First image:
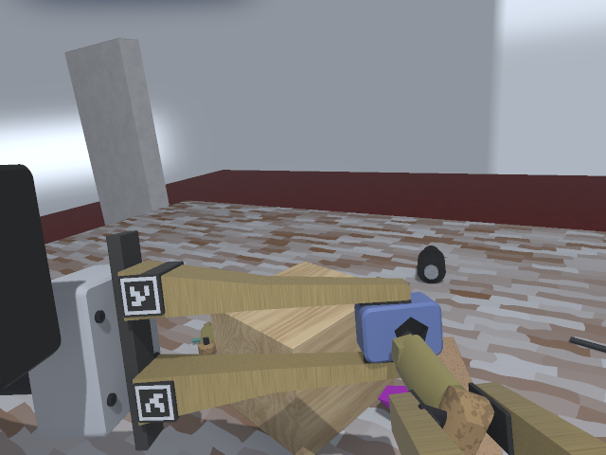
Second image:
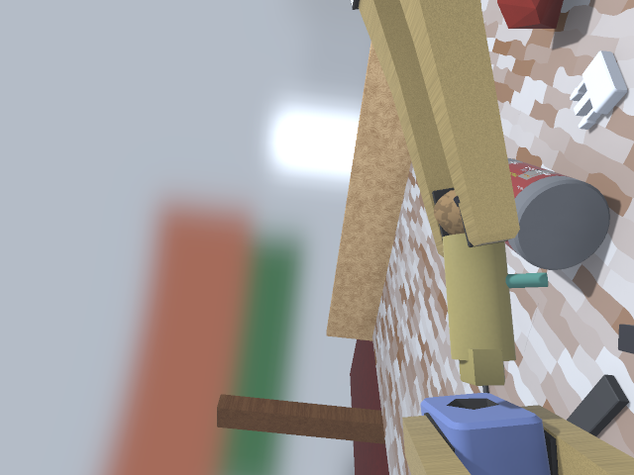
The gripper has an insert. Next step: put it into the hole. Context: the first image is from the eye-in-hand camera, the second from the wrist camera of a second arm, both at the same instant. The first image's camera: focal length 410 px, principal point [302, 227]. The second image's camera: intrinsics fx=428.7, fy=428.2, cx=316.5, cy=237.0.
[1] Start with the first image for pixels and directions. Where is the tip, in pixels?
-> [404, 347]
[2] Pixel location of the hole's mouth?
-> [411, 334]
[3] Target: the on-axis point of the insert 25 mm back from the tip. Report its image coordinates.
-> [429, 383]
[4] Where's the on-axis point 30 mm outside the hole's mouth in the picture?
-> [443, 368]
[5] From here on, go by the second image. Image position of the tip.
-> [484, 382]
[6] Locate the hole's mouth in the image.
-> [472, 403]
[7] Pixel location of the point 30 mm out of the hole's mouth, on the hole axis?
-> [457, 292]
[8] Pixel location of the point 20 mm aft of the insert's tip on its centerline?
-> [478, 305]
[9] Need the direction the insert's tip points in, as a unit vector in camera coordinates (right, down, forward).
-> [0.02, 0.99, -0.16]
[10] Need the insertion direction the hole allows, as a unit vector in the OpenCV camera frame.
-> [0.08, 0.98, -0.16]
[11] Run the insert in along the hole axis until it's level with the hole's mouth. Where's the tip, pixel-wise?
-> [488, 406]
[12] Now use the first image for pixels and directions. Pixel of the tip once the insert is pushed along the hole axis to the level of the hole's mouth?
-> [399, 341]
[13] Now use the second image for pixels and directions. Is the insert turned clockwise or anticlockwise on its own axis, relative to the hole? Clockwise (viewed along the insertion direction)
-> Clockwise
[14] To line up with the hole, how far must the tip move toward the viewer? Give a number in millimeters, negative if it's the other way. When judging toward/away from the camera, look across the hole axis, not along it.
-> -4.0
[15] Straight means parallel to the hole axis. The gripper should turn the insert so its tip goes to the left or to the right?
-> So the tip goes to the right.
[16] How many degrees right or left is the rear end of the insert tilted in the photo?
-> 3° right.
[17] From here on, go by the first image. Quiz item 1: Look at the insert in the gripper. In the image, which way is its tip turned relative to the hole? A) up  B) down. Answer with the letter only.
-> A
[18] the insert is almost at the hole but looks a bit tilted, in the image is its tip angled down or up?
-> its tip is angled up.
